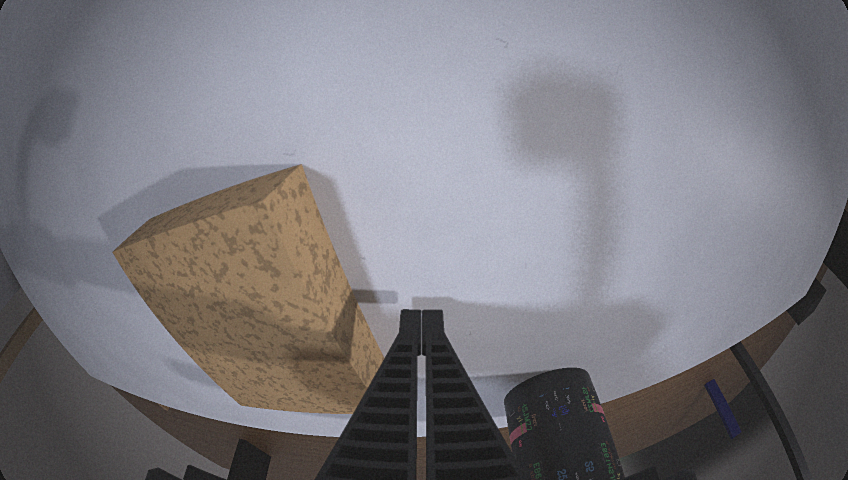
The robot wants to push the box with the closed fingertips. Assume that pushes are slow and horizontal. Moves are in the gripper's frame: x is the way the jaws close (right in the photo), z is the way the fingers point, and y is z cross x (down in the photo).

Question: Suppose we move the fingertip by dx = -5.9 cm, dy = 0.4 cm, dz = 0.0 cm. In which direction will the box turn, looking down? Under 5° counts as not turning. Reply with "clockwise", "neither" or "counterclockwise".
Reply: neither

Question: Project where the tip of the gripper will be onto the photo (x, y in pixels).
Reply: [289, 315]

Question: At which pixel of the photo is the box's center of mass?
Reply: [254, 323]

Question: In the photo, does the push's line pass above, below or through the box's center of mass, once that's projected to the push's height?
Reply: Through it

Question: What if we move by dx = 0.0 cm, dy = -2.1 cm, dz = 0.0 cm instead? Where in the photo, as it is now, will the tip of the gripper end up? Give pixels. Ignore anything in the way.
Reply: [421, 276]
